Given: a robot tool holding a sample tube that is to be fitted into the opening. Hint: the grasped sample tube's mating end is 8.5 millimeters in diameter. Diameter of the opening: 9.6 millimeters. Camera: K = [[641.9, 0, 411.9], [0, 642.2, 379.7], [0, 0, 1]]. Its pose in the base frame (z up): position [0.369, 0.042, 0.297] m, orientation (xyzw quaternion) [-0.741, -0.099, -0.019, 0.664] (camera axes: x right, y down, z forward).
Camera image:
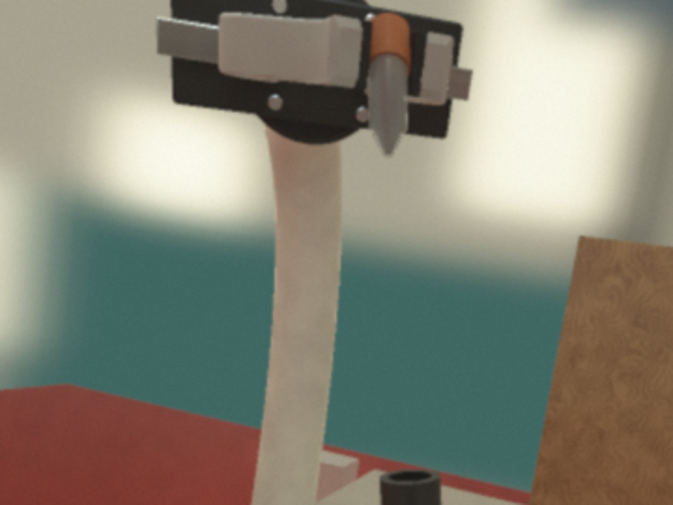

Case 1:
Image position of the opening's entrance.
(409, 476)

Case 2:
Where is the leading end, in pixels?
(388, 154)

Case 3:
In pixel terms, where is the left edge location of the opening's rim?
(387, 477)

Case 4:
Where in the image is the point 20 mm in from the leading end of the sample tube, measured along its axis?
(388, 82)

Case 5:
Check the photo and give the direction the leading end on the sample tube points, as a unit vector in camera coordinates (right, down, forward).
[0.01, 0.94, -0.34]

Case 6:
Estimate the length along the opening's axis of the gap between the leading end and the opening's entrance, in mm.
70.0 mm

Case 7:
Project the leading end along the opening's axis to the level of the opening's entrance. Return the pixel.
(402, 470)

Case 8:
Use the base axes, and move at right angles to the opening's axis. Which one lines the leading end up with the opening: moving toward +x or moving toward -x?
+x

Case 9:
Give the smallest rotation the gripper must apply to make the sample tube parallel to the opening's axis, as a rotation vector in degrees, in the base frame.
[25, 2, 5]

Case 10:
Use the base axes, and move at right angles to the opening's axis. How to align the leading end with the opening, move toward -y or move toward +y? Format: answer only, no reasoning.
-y

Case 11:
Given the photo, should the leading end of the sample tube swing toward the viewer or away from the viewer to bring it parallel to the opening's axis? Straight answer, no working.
Away

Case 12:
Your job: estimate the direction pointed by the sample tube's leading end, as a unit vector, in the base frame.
[0.21, -0.43, -0.88]

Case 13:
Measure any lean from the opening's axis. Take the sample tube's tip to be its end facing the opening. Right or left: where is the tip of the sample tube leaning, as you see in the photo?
left

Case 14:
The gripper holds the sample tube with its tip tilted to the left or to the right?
The tip is tilted to the left.

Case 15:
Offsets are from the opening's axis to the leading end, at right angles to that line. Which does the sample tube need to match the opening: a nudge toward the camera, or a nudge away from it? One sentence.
It needs a nudge toward the camera.
